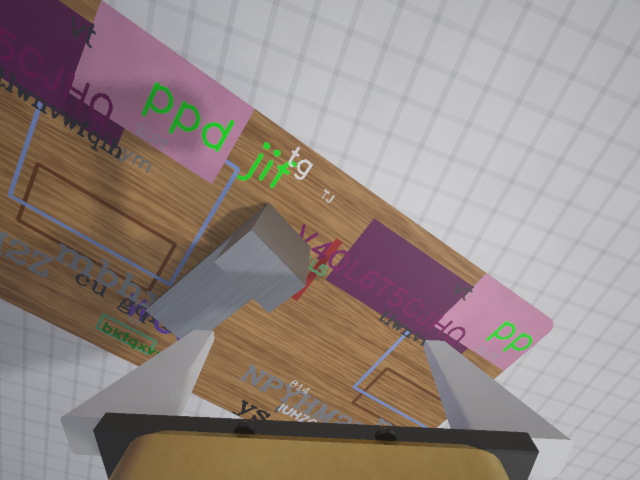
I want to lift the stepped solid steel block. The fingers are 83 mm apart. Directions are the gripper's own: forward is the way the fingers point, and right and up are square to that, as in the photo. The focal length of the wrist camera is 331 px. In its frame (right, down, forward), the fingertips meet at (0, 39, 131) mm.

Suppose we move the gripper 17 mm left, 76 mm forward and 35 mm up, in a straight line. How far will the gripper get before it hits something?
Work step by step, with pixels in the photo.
Path of the gripper's tip: (318, 339) to (294, 200)
Height above the table: 105 mm to 29 mm
Nothing is in the way.
Answer: All the way

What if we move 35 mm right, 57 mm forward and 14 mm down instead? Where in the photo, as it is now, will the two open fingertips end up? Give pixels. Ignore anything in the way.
(308, 293) and (454, 300)

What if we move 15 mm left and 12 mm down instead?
(179, 356) and (382, 366)
